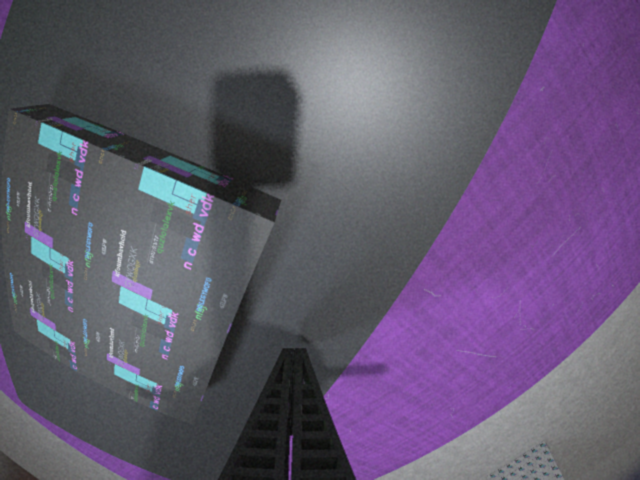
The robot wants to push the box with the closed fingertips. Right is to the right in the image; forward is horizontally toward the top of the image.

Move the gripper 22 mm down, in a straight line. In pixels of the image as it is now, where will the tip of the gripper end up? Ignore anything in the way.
(296, 329)

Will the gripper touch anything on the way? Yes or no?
Yes
